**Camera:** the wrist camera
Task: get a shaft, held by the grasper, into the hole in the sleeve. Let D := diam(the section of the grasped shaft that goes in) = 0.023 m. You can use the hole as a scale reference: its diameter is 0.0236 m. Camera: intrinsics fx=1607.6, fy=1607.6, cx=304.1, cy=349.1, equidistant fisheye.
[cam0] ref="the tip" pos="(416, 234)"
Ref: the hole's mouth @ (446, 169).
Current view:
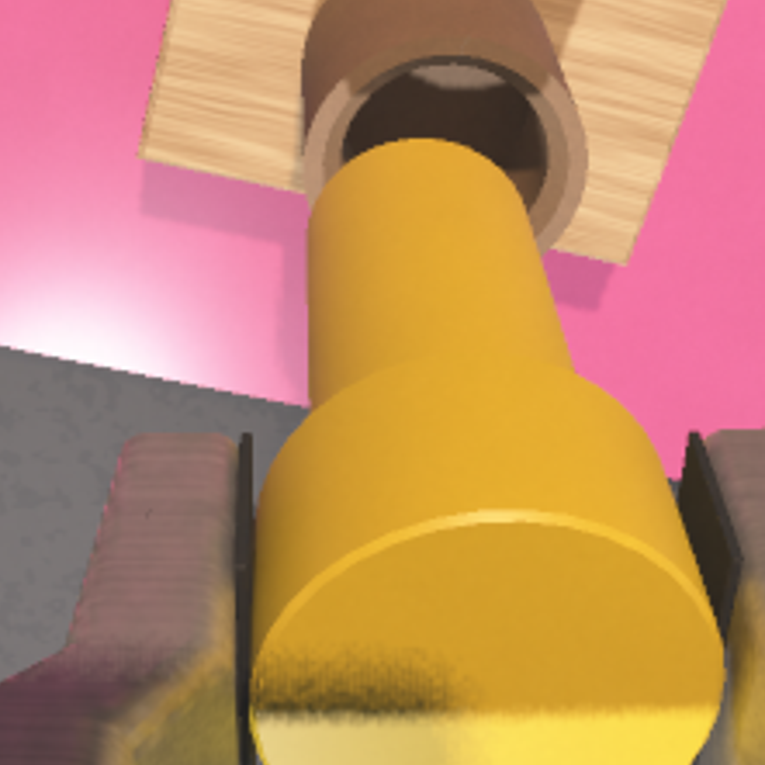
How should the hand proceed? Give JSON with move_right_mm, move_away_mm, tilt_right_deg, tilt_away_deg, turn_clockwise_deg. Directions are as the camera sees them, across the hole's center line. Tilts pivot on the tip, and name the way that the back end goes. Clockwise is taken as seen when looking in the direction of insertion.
{"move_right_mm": 4.3, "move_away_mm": 0.5, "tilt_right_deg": -1, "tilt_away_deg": 3, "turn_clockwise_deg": 0}
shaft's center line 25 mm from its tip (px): (436, 354)
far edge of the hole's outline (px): (460, 259)
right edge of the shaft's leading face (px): (507, 219)
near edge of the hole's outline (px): (430, 73)
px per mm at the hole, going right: 9.0
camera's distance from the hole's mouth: 17.9 cm
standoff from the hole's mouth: 14.7 mm
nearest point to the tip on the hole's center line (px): (458, 231)
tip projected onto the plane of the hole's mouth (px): (407, 171)
